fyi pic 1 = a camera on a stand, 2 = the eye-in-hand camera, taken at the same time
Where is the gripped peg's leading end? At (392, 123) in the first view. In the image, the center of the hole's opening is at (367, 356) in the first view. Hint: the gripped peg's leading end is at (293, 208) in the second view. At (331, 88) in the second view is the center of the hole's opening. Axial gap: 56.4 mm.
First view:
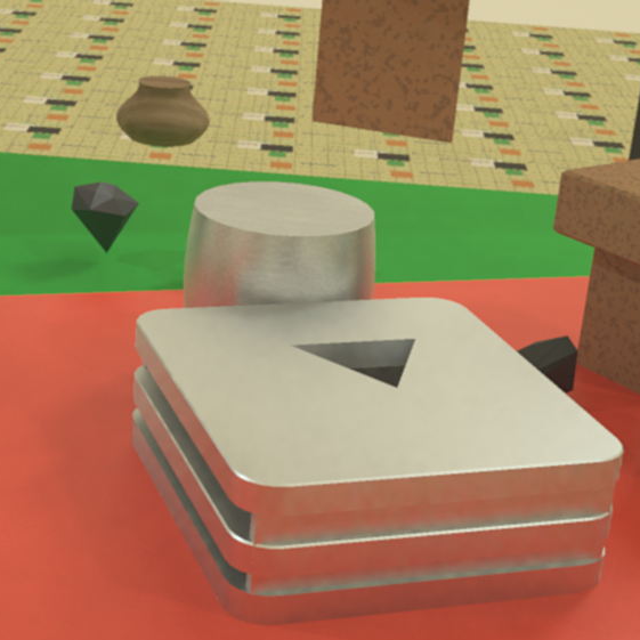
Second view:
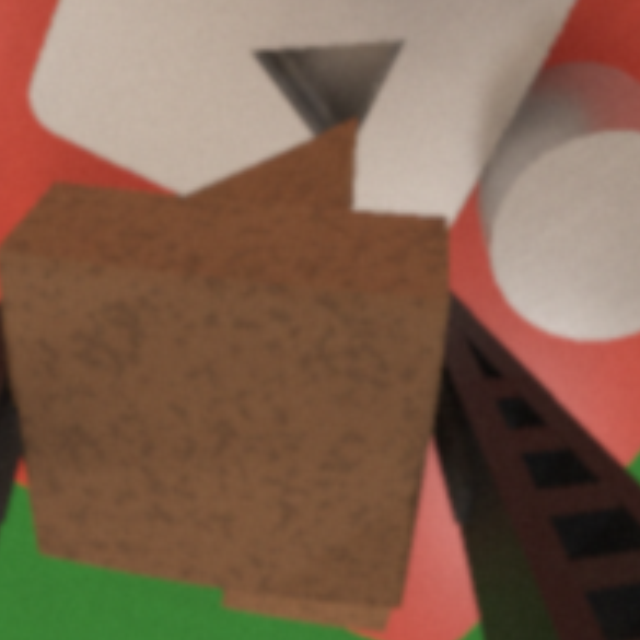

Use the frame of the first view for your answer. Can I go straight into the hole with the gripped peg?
No. Turn the gripped peg 22 degrees clockwise, as seen from its tail end. Then slide it straight in.
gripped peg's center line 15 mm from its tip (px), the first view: (399, 56)
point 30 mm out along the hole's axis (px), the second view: (314, 143)
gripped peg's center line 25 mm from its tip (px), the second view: (266, 292)
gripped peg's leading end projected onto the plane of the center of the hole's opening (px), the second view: (331, 88)
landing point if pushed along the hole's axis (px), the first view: (367, 356)
